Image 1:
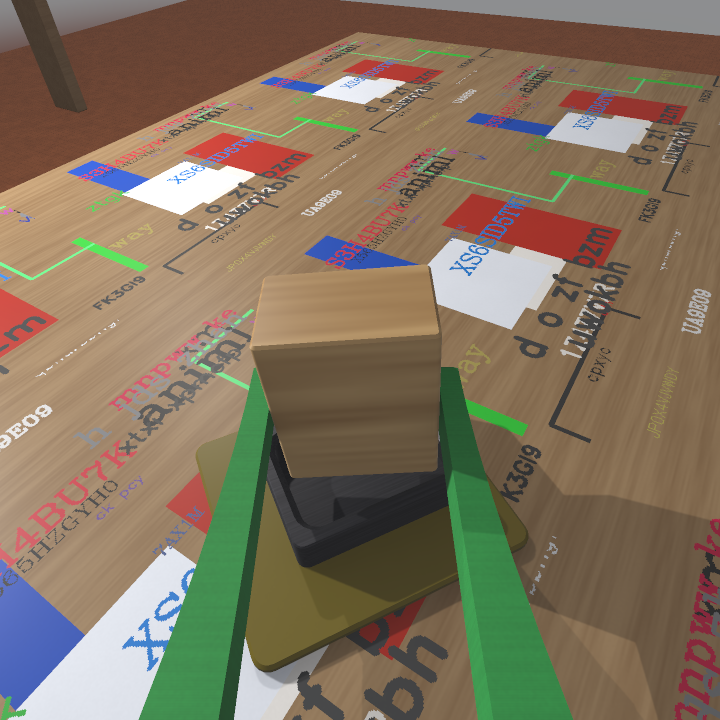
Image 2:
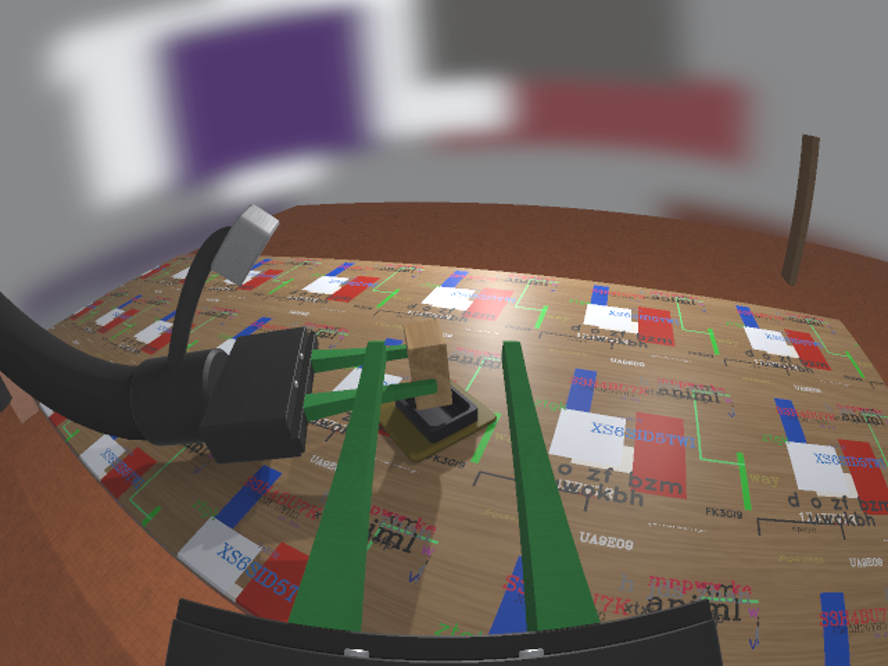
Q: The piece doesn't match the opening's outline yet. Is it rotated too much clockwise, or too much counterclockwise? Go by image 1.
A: It's rotated too much clockwise.
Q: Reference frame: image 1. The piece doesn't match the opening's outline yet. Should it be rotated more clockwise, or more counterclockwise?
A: It should be rotated more counterclockwise.
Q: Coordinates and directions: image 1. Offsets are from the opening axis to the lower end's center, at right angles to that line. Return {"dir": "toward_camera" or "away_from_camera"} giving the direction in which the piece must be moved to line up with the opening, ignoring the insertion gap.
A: {"dir": "away_from_camera"}
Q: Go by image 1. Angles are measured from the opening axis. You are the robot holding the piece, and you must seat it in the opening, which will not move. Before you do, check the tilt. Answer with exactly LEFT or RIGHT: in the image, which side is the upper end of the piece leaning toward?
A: LEFT
